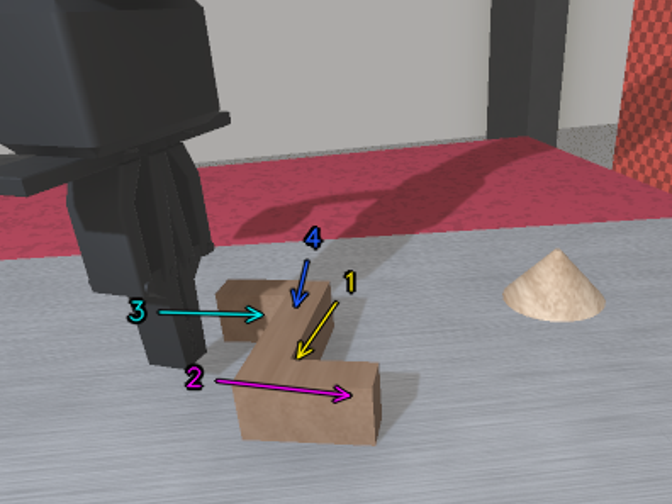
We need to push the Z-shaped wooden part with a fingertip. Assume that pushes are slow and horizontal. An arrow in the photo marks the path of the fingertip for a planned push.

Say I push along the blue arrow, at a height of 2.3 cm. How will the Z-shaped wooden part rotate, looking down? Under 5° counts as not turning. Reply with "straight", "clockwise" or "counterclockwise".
straight
